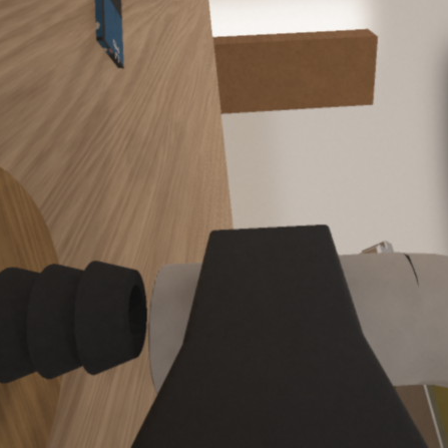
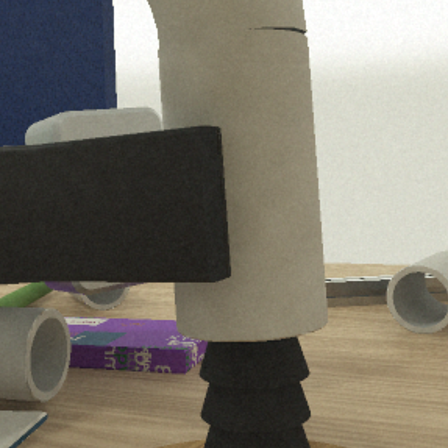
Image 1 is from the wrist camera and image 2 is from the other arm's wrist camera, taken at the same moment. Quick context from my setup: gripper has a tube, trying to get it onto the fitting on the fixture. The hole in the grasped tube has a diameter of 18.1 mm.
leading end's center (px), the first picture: (165, 329)
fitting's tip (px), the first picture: (136, 312)
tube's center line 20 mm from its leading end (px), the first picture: (279, 323)
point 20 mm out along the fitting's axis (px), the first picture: (260, 302)
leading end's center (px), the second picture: (252, 325)
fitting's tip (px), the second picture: (252, 333)
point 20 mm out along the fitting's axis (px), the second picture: (248, 209)
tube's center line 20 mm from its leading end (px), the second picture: (242, 192)
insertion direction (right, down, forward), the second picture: [0.03, 1.00, 0.01]
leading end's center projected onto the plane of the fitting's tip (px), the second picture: (252, 345)
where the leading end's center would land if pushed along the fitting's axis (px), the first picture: (147, 331)
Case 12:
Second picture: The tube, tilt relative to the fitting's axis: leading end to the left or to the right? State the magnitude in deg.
2° right
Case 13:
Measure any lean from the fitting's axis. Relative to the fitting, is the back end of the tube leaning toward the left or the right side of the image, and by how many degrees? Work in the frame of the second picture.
Toward the left side, 2 degrees
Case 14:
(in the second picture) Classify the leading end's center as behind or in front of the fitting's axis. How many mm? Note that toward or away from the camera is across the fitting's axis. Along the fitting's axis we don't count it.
7.9 mm in front
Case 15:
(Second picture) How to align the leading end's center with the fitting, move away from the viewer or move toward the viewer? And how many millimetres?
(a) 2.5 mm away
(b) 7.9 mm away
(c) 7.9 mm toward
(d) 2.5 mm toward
b
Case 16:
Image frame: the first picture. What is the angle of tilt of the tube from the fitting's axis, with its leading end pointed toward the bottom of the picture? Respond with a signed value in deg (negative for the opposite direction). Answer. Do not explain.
-2
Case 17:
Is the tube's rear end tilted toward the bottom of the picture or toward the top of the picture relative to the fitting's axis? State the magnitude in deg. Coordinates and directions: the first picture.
2° down
